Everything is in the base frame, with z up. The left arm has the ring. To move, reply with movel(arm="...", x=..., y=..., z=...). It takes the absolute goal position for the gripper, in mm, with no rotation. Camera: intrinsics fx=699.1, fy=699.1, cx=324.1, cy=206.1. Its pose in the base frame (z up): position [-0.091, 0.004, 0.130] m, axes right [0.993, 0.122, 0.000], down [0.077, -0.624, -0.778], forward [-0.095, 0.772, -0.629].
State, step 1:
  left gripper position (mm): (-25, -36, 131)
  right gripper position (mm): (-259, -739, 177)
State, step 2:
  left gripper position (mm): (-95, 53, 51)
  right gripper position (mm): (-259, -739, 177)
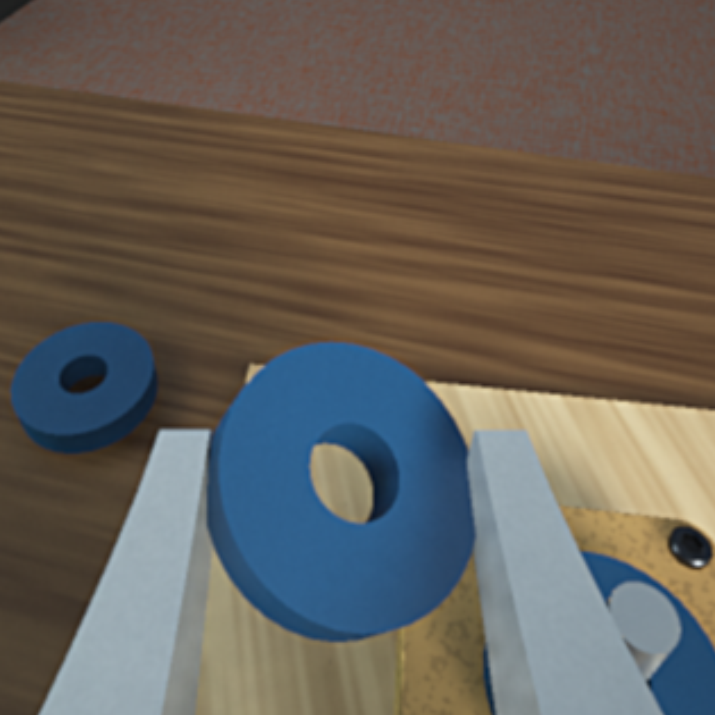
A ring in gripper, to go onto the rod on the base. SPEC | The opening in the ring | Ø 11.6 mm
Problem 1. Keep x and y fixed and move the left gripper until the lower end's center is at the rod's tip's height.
movel(arm="left", x=-95, y=53, z=39)
